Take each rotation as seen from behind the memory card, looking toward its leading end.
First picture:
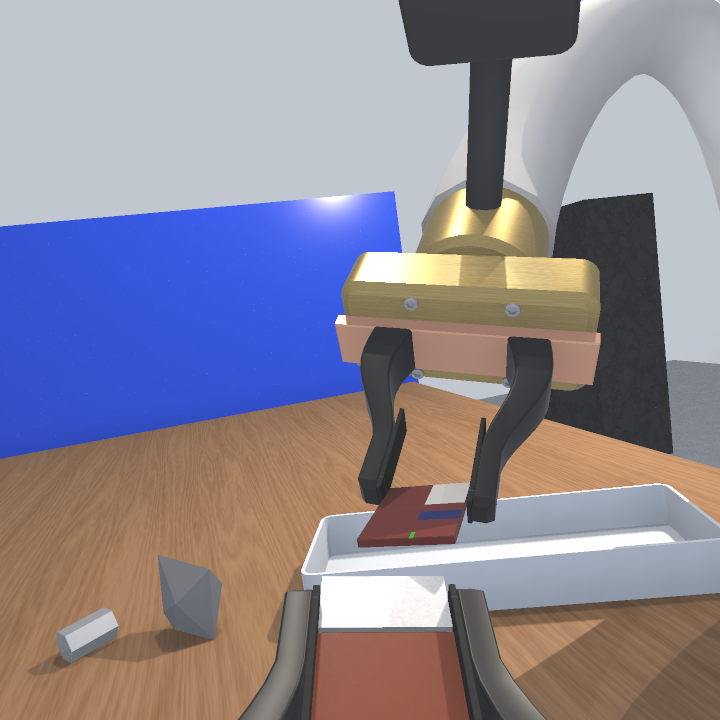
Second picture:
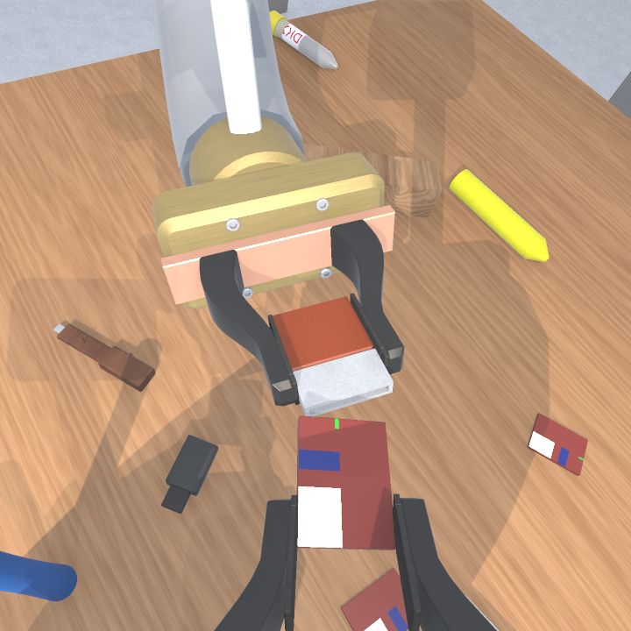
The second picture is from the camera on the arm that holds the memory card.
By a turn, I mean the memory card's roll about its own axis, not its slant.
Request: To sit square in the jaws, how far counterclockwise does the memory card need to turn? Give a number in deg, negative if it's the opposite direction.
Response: 14
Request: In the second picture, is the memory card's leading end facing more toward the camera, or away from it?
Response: away
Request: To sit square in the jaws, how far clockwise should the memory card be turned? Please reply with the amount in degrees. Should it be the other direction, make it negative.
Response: -14
